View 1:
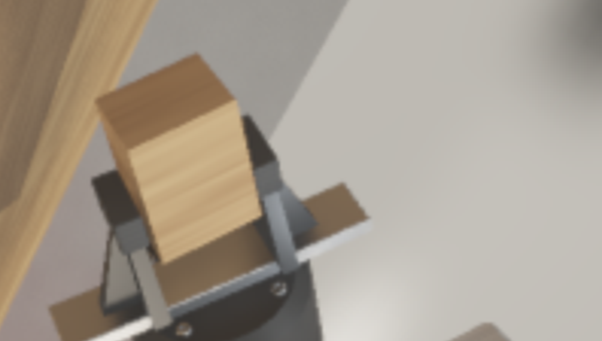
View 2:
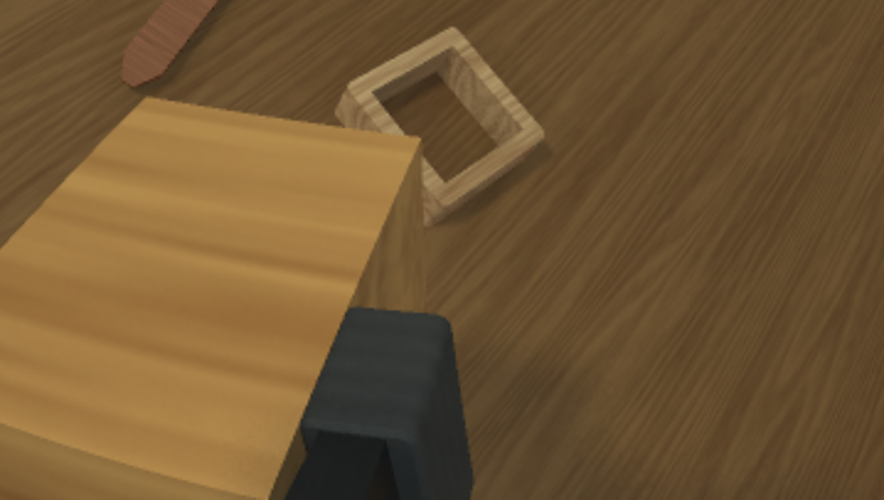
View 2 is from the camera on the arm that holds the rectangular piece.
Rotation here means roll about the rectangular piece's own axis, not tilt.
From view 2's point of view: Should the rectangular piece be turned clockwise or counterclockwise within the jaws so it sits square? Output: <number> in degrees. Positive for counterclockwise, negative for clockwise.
4
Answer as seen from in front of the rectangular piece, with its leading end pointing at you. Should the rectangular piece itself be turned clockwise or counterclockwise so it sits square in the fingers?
clockwise
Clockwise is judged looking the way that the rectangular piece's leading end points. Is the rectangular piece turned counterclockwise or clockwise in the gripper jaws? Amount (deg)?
4° clockwise
